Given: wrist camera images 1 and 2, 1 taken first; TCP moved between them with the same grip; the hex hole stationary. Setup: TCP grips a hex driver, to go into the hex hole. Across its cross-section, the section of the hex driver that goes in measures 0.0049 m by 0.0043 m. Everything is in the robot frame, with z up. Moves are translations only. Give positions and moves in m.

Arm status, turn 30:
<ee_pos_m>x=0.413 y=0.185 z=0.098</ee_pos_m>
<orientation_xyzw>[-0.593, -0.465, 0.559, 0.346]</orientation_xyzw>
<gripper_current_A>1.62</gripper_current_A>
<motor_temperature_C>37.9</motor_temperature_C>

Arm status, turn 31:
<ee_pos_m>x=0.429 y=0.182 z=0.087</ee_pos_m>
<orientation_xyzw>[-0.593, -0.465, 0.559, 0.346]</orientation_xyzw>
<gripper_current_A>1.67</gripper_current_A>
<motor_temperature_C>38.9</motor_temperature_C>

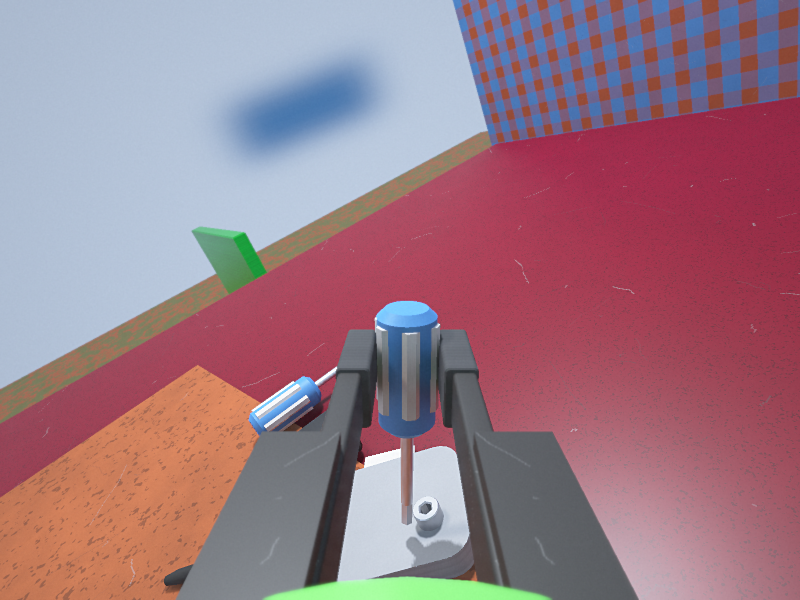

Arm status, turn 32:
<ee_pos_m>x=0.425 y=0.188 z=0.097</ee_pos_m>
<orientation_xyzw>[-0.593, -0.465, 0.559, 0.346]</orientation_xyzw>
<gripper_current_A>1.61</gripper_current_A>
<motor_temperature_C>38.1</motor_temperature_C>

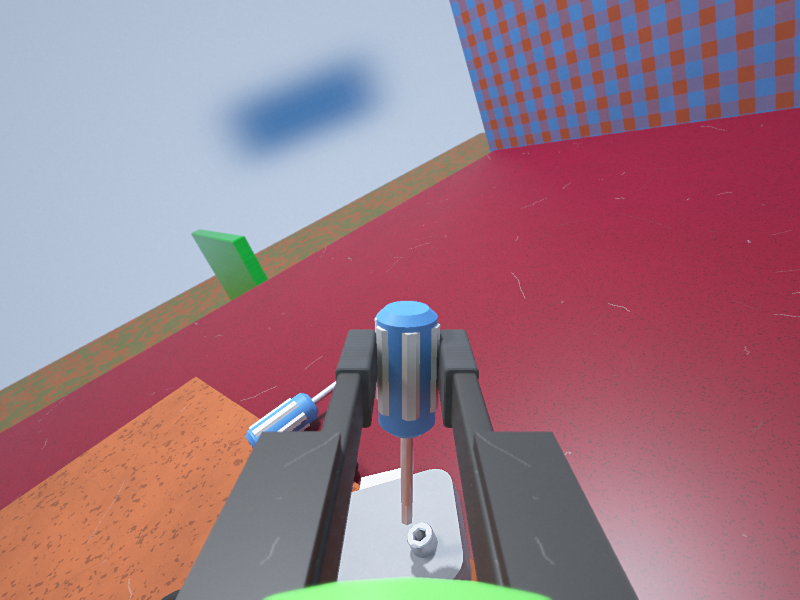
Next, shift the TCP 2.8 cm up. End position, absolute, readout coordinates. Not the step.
x=0.425 y=0.188 z=0.125

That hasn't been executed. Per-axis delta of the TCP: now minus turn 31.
x=-0.004 y=0.006 z=0.010

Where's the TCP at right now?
x=0.425 y=0.188 z=0.097

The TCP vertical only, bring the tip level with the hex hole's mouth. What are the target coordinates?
x=0.425 y=0.188 z=0.086
